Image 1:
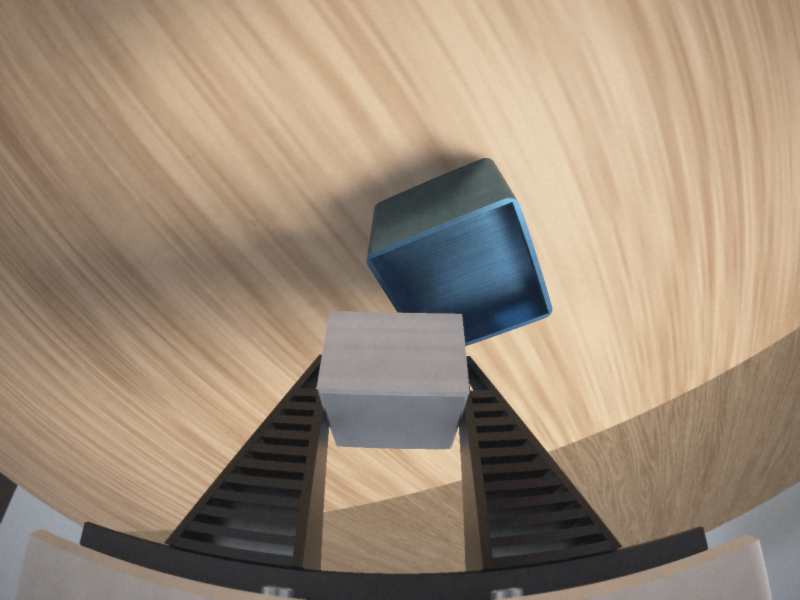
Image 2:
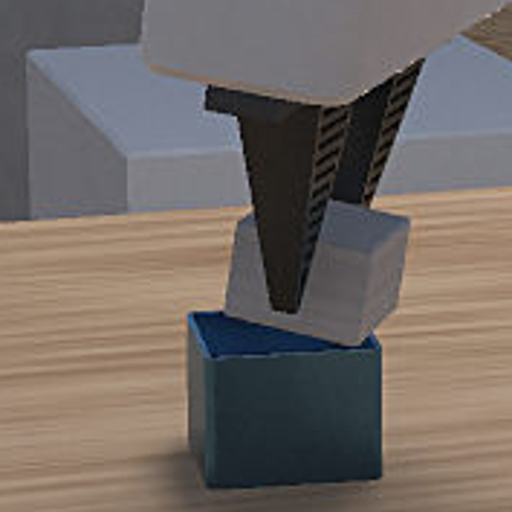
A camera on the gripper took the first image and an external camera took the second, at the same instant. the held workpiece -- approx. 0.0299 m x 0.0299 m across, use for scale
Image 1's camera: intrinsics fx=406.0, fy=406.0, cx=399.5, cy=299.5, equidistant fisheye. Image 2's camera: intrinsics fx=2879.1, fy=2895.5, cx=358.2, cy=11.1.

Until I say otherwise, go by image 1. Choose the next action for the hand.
Tilt the held workpiece's rear end 9 degrees nearer to the camera, pivoting on its leading end. Turn it 27 degrees anticlockwise, as seen from its rear end. Shift the held workpiece 19.2 mm to the right and 10.3 mm nearer to the camera. Then push it straight in.
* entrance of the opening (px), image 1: (466, 287)
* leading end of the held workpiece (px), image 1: (395, 349)
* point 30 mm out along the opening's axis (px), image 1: (484, 377)
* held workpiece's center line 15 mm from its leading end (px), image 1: (393, 401)
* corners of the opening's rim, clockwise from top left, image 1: (369, 259), (512, 201), (548, 313), (429, 354)
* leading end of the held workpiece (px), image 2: (311, 313)
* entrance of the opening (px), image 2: (281, 330)
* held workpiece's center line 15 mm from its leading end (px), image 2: (321, 246)
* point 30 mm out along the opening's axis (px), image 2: (280, 197)
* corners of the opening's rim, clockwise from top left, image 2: (191, 313), (348, 305), (376, 348), (210, 357)
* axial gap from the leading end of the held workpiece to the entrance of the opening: 9.5 mm
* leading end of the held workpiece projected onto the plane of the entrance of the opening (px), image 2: (311, 356)
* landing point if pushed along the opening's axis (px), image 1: (396, 324)
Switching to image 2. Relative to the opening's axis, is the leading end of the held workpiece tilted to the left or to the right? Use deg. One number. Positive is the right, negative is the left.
-9
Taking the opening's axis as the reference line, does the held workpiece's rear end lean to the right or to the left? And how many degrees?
9 degrees right
